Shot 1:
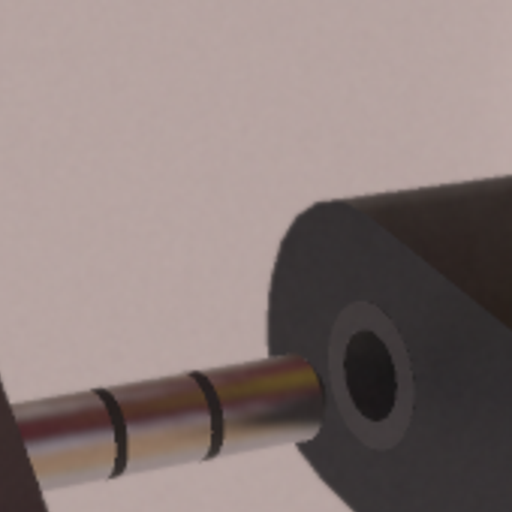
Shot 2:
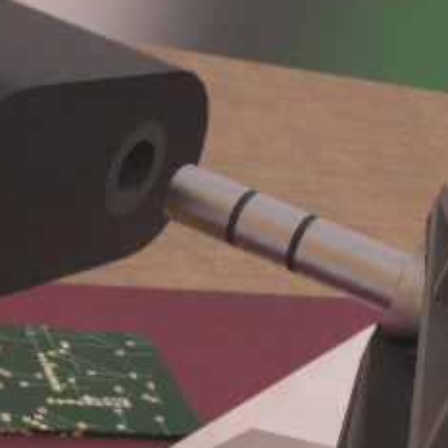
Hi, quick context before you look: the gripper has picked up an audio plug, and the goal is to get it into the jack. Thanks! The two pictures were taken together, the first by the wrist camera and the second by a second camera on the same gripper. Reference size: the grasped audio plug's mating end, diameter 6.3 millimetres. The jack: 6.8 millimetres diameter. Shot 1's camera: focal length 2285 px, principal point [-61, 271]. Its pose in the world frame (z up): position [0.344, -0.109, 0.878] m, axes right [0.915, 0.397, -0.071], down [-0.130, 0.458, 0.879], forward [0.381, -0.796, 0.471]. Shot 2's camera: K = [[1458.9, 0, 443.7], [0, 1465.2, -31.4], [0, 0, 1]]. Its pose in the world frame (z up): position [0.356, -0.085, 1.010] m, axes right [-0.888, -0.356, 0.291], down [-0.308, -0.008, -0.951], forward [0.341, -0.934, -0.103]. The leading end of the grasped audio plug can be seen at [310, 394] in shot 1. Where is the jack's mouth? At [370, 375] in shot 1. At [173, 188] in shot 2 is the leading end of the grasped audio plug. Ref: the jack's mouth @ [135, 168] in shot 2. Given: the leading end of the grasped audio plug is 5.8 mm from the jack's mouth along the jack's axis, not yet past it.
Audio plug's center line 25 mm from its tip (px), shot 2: [371, 272]
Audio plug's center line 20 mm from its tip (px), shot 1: [61, 441]
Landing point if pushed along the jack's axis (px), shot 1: [378, 382]
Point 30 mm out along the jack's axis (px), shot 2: [367, 270]
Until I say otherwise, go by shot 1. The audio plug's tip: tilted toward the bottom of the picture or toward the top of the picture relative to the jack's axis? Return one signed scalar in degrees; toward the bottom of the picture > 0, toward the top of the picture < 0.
-1
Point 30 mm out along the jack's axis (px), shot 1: [0, 440]
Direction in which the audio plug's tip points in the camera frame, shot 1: [0.92, -0.14, 0.38]
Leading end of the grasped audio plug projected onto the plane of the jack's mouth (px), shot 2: [130, 169]
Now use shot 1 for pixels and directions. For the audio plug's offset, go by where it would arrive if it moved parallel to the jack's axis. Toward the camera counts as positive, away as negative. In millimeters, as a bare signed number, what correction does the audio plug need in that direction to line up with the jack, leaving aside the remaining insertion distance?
-0.8
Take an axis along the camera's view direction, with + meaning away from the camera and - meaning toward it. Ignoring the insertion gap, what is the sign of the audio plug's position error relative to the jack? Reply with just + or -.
-
